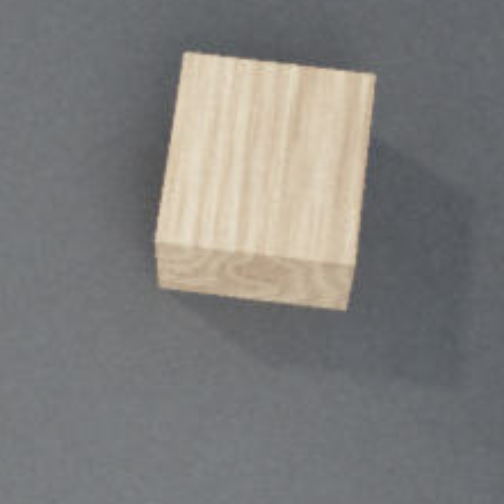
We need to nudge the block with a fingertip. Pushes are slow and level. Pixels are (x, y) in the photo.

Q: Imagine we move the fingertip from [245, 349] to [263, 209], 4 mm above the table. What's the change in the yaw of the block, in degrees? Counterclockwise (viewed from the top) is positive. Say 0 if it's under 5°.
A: 0
